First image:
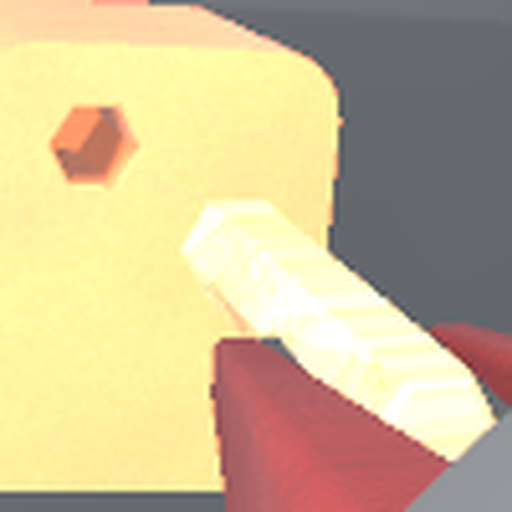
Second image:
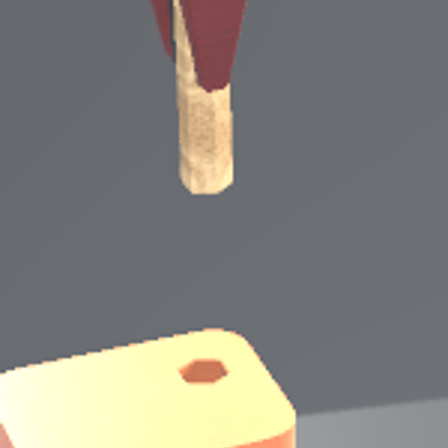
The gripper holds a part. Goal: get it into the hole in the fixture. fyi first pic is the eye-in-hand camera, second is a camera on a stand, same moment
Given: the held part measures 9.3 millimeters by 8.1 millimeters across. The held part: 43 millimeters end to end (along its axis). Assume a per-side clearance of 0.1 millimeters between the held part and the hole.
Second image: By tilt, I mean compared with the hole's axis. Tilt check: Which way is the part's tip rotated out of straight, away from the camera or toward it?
The tip is rotated 3° away from the camera.

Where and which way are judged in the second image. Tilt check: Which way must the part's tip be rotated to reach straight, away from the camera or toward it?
The tip must be rotated 3° toward the camera.

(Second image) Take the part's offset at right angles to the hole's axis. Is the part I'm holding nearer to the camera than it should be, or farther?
It's nearer than it should be.

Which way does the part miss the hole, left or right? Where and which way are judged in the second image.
right

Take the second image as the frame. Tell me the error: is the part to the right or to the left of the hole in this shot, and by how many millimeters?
To the right, 1 millimeter

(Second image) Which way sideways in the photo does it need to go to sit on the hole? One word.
left
